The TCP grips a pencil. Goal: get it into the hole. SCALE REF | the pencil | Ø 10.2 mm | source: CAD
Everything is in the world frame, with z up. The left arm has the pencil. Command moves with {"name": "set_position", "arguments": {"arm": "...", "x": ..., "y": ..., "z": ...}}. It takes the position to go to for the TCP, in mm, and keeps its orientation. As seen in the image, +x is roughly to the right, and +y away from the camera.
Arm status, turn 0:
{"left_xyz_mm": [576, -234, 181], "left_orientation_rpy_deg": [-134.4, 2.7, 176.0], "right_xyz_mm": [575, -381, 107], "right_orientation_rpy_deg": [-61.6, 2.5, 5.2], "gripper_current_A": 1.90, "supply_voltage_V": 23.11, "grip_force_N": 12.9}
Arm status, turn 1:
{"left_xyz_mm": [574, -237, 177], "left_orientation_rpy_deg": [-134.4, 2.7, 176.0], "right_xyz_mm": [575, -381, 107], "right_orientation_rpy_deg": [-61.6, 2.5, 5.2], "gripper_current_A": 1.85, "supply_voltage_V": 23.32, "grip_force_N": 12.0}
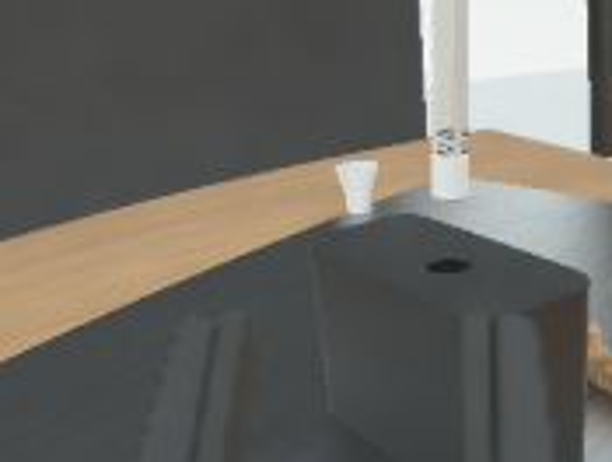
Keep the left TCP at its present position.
{"name": "set_position", "arguments": {"arm": "left", "x": 574, "y": -237, "z": 177}}
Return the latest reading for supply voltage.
23.32 V
